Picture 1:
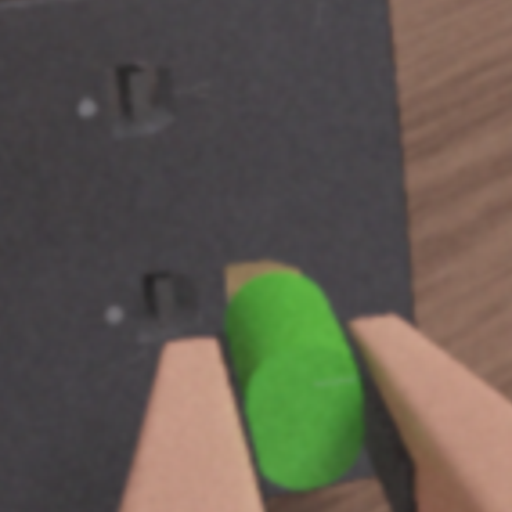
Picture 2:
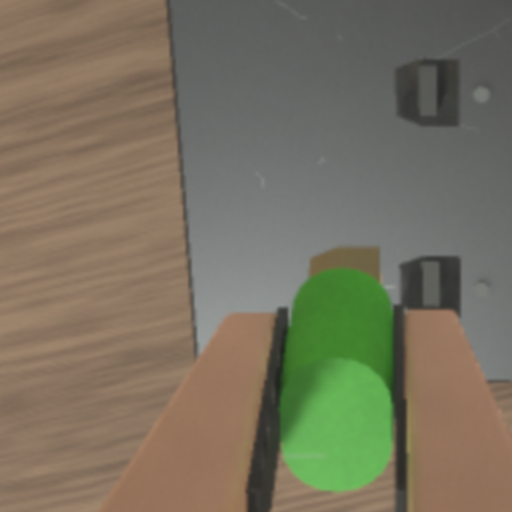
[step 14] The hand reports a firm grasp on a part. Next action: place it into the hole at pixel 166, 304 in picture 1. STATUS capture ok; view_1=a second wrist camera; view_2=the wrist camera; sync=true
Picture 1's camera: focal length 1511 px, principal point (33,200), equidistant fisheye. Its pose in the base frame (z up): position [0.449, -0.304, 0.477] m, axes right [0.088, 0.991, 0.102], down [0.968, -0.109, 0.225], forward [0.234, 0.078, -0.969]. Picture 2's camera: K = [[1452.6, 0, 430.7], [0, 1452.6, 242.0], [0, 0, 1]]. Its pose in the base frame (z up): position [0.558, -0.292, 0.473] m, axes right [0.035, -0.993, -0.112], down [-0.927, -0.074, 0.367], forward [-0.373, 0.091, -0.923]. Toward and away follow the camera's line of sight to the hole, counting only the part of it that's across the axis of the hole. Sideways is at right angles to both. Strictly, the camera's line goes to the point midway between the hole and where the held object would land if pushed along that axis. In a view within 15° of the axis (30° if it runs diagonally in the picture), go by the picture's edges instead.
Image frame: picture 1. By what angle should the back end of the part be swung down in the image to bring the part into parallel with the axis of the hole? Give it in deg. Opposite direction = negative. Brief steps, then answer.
Tip at (264,298)
30 mm back along its center line: (302,409)
If it were straight, that would be at (351,401)
The difference has a component of 7.0 px down in the image
At about 11.21 px/mm, that's 7.0 / 11.21 = 0.6 mm
Its back end leans asin(0.6 / 30) = 1° that way, so its tip points up in the image
=> -1
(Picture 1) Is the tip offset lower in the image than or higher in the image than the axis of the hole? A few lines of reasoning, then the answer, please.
Tip at (264,298), hole at (166,304)
Gap along the axis ≈ 35.2 mm
Pushed straight in, it lands at (194,217)
Its miss has a component of 87.0 px up in the image
Scale that way ≈ 7.73 px/mm
Offset = 87.0 / 7.73 = 11.3 mm
=> higher
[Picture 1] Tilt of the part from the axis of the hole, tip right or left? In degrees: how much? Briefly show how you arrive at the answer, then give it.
Tip at (264,298)
30 mm back along its center line: (302,409)
If it were straight, that would be at (351,401)
The difference has a component of 47.5 px left
At about 11.44 px/mm, that's 47.5 / 11.44 = 4.2 mm
Its back end leans asin(4.2 / 30) = 8° that way, so its tip points right
=> right, 8 deg
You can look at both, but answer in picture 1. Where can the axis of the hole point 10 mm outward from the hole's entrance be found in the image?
(182,329)
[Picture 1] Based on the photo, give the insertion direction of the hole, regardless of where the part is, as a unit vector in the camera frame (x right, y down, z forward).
[-0.10, -0.23, 0.97]
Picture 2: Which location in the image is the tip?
(346,280)
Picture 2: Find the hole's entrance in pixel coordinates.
(427,92)
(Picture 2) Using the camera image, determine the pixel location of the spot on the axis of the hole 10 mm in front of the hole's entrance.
(417,115)
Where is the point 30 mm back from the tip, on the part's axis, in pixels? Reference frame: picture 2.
(337,416)
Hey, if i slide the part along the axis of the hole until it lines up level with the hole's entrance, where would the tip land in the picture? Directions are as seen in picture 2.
(392,173)
